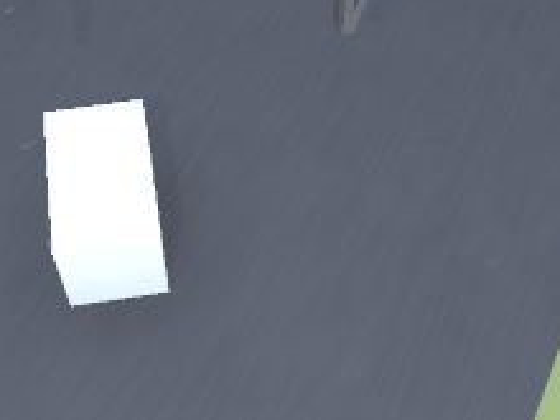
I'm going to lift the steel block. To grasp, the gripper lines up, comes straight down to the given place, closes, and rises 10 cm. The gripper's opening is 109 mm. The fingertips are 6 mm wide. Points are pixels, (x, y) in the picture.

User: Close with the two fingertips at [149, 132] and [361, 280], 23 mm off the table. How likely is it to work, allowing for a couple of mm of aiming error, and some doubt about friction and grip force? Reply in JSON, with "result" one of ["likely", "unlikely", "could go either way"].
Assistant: {"result": "unlikely"}
